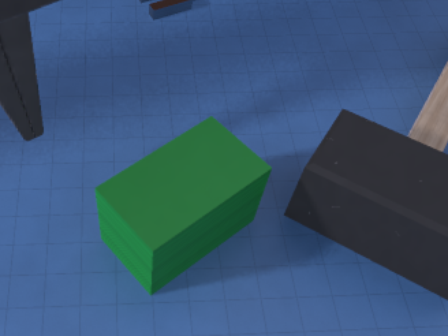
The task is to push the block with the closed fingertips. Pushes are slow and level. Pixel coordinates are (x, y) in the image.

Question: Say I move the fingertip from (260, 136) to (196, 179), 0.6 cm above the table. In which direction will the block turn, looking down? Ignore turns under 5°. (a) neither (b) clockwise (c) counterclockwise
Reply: c

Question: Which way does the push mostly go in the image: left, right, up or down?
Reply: left
